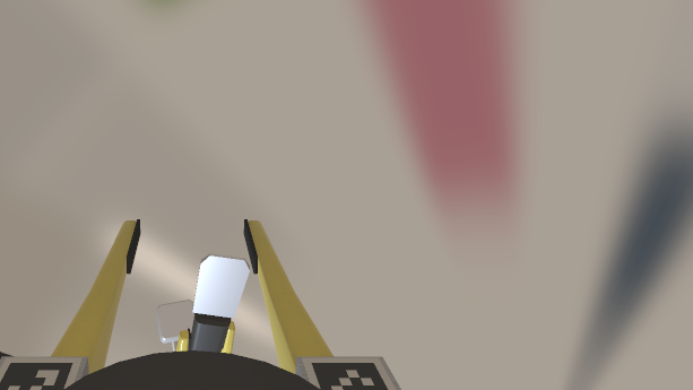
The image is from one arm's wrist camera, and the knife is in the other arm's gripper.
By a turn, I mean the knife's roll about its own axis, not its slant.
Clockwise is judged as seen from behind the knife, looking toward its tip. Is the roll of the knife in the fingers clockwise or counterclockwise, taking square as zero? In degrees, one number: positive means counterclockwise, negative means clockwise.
18
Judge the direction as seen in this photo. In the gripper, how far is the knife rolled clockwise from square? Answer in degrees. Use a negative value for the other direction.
18
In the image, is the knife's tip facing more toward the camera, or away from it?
Toward
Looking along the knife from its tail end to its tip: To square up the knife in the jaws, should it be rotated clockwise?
Yes
